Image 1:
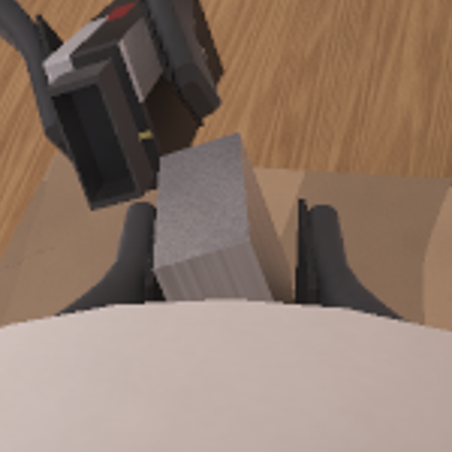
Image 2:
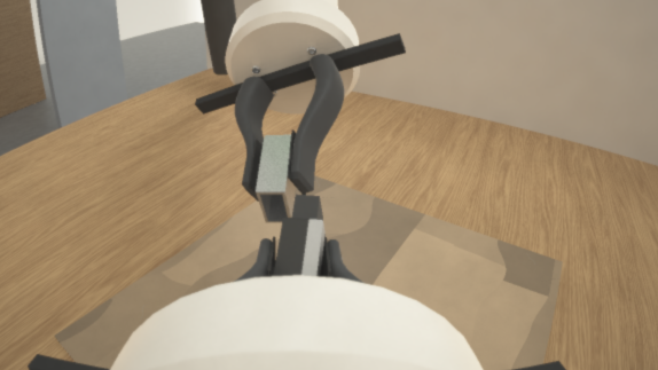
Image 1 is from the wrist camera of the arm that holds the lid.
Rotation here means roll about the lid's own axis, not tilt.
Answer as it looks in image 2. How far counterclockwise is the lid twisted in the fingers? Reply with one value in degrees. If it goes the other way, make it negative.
-20
